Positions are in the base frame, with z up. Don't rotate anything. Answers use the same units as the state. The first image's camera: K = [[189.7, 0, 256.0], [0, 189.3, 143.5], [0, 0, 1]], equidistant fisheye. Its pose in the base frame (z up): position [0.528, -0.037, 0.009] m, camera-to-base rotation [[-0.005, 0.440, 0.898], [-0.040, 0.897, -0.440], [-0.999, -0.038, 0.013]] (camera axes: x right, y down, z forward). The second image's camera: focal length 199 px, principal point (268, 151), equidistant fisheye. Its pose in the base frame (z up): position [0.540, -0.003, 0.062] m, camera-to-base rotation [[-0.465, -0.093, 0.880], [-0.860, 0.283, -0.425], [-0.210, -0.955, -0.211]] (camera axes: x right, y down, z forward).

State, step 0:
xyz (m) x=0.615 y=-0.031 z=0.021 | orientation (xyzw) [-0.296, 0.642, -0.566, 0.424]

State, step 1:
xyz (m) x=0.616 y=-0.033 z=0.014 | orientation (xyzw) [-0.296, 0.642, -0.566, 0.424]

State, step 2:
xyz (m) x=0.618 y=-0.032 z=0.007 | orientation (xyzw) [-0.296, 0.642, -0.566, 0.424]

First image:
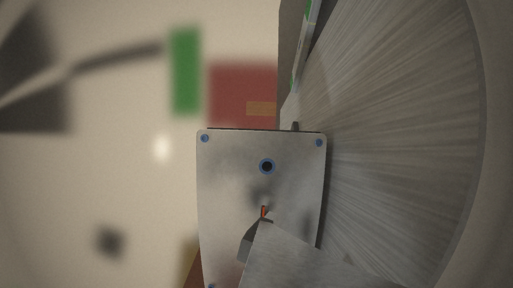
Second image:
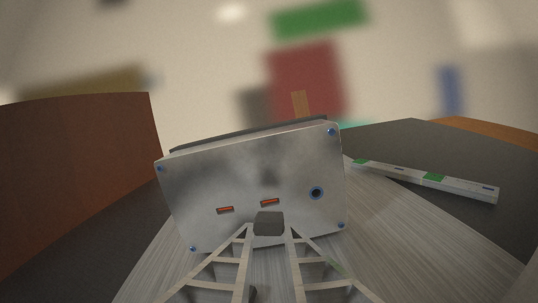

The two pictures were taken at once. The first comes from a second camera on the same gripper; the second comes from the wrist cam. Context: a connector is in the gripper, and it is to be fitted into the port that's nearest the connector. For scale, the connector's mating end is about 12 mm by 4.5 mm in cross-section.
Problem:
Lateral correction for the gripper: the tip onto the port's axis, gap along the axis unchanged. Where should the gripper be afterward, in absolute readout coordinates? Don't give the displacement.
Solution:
x=0.618 y=-0.032 z=0.010
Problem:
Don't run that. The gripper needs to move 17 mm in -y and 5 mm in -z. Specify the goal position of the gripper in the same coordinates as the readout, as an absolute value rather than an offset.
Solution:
x=0.618 y=-0.049 z=0.002
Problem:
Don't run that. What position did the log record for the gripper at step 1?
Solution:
x=0.616 y=-0.033 z=0.014
